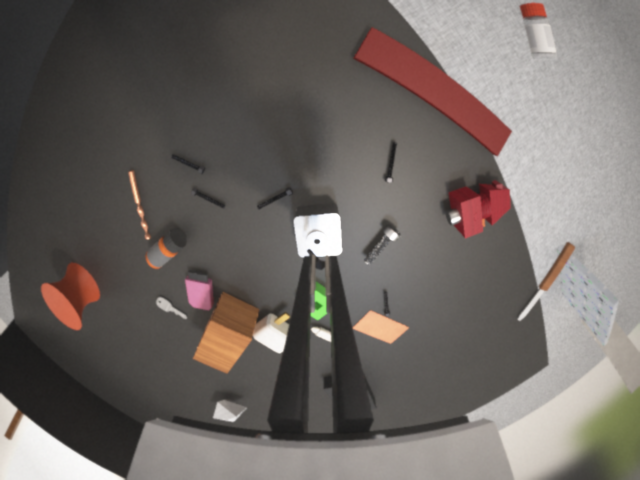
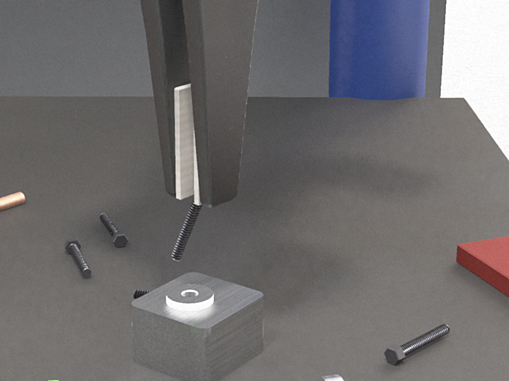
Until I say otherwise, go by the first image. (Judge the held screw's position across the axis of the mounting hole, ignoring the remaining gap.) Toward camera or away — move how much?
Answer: 1.3 mm toward the camera.
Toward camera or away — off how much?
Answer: 1.3 mm away from the camera.
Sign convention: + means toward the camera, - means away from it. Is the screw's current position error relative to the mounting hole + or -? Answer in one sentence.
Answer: The error is -.
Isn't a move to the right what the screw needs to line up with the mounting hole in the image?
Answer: Yes
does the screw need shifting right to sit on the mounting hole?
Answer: yes
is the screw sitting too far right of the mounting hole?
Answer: no
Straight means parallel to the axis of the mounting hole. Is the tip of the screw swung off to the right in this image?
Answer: No.
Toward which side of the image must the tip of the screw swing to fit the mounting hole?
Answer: Right
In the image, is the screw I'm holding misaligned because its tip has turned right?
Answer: No
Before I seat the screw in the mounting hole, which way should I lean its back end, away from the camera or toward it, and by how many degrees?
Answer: Away from the camera, by 15 degrees.
